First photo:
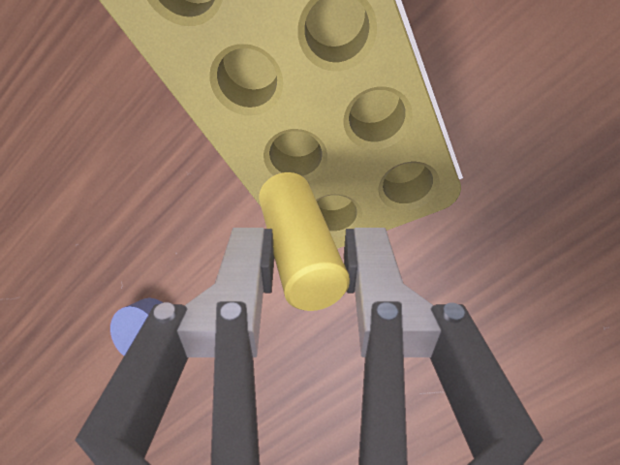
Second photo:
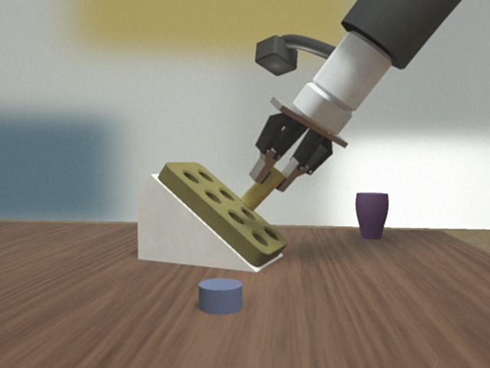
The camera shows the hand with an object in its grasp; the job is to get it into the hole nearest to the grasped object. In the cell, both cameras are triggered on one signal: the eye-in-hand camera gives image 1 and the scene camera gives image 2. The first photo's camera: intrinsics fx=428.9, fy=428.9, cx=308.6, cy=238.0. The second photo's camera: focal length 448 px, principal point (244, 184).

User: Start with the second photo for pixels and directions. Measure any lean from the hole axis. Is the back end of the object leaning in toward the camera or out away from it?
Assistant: away

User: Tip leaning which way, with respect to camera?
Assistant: Toward the camera.

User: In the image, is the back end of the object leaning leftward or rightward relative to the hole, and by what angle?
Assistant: Rightward, 7°

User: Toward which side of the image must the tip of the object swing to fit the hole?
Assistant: Right

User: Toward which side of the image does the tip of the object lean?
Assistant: Left

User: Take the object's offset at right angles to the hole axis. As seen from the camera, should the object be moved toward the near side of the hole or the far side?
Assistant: far

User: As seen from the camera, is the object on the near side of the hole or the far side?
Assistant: near

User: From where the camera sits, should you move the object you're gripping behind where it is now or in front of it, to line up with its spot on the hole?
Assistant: Behind
